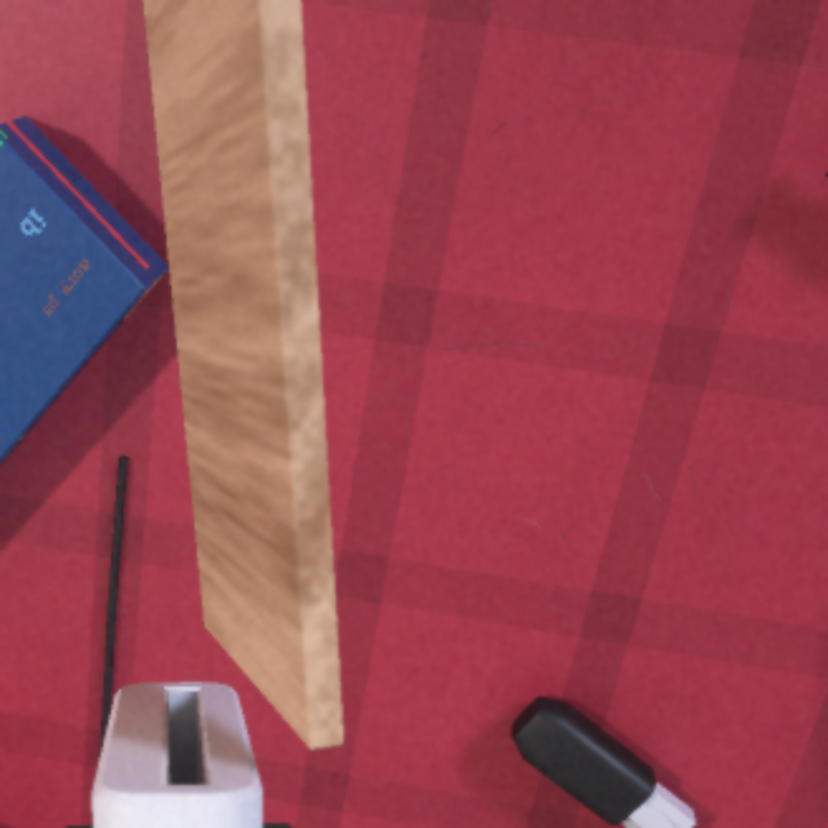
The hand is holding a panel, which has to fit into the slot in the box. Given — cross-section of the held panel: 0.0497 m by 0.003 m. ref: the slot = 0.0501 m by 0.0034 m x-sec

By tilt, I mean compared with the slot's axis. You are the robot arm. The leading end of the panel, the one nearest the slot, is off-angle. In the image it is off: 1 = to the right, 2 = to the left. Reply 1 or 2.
1
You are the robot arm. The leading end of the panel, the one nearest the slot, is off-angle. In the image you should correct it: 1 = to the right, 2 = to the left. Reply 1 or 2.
2
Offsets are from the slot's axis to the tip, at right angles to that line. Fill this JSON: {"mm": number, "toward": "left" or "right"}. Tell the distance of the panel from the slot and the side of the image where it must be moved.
{"mm": 8.1, "toward": "left"}
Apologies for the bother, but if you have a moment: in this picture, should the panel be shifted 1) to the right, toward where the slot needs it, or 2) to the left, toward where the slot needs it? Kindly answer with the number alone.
2
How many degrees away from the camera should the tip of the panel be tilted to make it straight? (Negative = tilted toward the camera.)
-6°
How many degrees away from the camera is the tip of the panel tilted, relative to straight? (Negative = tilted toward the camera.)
6°
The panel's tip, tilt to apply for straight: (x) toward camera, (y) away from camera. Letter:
x
